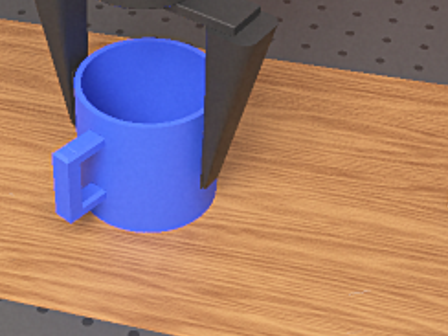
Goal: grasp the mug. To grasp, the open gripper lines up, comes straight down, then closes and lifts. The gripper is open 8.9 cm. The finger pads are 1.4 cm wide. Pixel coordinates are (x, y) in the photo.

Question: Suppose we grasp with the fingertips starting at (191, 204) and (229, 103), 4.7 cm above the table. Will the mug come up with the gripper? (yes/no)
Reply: no
